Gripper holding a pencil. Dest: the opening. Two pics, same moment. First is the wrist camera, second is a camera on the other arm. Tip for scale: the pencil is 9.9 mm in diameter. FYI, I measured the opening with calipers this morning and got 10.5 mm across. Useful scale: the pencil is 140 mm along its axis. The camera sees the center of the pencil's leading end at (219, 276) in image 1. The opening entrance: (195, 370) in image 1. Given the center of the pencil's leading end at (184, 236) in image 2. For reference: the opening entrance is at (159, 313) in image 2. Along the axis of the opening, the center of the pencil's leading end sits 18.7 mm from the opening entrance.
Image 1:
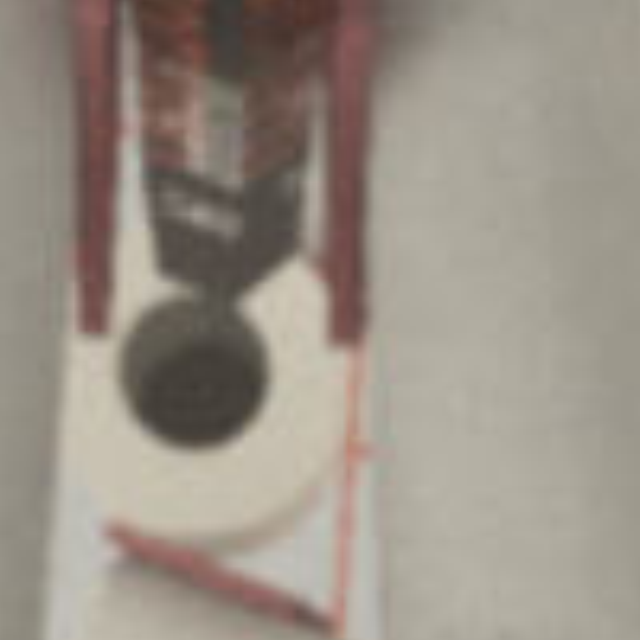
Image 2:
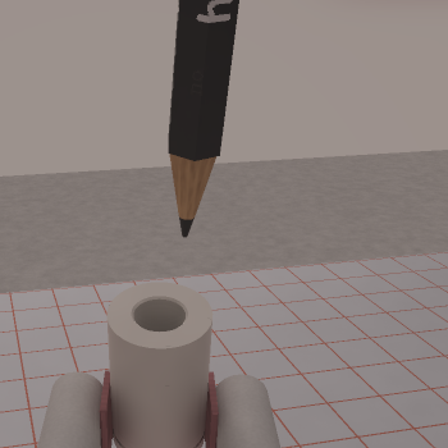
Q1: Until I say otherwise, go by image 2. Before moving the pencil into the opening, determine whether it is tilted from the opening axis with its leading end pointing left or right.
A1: left
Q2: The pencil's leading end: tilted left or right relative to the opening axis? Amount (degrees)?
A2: left, 3°
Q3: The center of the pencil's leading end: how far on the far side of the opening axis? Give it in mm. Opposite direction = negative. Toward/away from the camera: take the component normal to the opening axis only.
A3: 0
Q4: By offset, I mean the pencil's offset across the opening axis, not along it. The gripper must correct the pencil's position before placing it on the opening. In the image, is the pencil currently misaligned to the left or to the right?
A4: To the right
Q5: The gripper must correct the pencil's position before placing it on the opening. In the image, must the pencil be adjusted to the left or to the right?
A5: To the left
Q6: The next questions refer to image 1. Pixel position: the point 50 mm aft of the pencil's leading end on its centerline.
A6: (222, 102)
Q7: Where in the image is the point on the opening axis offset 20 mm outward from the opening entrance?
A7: (186, 338)
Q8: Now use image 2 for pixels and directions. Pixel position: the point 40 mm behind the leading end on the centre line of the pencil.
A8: (207, 10)
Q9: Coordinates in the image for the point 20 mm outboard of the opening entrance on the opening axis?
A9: (160, 228)
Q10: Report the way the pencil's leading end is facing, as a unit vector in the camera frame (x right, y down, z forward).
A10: [-0.03, 0.80, 0.60]
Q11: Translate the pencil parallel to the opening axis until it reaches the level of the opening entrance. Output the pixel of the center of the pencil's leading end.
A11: (182, 315)
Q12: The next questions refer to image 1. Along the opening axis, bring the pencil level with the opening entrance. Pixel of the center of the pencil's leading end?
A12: (225, 311)
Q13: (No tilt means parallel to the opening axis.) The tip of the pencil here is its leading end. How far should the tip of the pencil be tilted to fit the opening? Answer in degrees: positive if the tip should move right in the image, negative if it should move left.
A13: +2°
